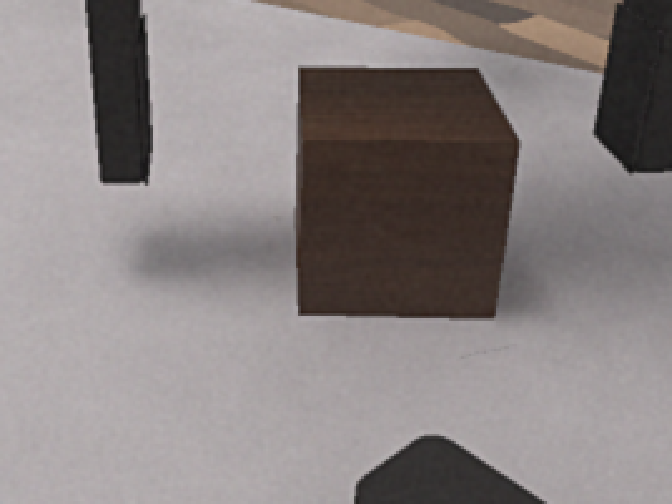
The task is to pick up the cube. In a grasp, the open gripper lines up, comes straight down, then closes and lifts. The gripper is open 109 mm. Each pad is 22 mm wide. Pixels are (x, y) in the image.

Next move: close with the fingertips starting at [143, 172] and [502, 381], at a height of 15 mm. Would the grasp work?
No
